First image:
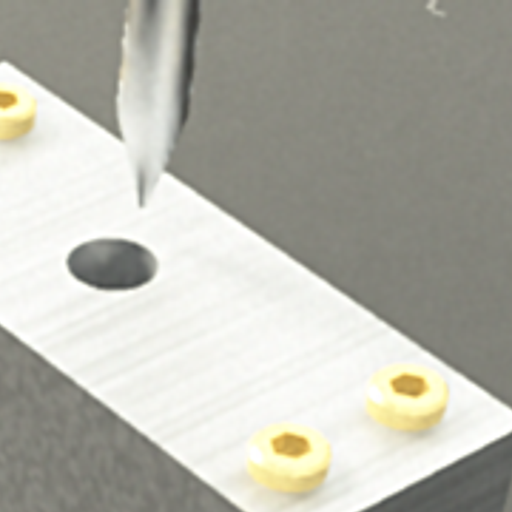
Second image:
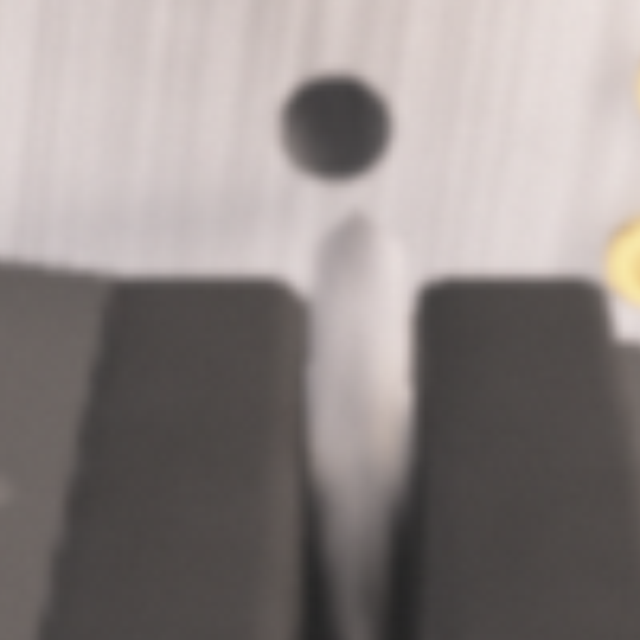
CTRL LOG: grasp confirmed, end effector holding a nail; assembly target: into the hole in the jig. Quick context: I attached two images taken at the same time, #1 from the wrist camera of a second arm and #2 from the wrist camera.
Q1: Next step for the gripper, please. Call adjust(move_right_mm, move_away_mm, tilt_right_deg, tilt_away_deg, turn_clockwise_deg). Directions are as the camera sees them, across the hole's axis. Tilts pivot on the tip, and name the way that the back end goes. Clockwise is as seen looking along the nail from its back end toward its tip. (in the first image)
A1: adjust(-1.5, -3.9, 0, 0, 0)
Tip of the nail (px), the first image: [142, 206]
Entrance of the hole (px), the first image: [112, 264]
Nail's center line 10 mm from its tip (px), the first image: [158, 62]
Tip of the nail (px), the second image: [357, 213]
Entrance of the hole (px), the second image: [335, 128]
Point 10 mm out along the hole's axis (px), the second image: [333, 199]
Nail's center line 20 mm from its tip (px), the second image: [357, 377]
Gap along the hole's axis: 1.8 mm
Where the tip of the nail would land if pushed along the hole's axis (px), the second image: [357, 200]
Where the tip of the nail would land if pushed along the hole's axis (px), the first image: [139, 231]
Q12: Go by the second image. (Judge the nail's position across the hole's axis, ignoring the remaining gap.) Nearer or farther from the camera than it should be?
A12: farther
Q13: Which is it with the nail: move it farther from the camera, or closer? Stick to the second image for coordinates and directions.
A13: Move it closer to the camera, 4.0 mm.
